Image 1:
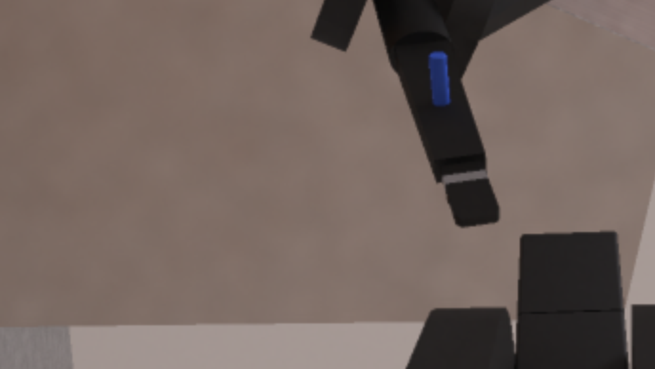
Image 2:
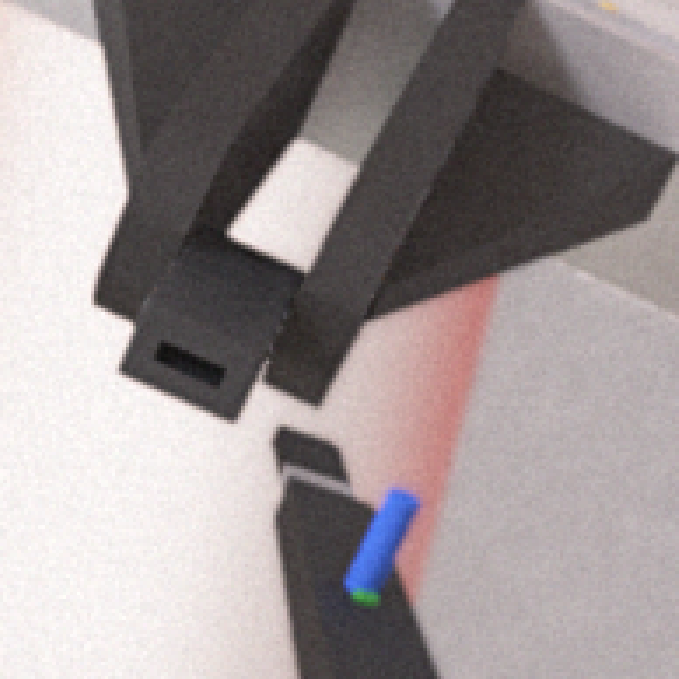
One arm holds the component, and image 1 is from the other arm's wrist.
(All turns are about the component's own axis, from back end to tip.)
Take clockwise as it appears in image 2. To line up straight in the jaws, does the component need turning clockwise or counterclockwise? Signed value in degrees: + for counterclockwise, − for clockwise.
+27
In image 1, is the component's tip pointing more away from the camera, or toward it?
Toward
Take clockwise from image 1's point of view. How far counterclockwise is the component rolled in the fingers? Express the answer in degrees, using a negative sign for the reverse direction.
+27
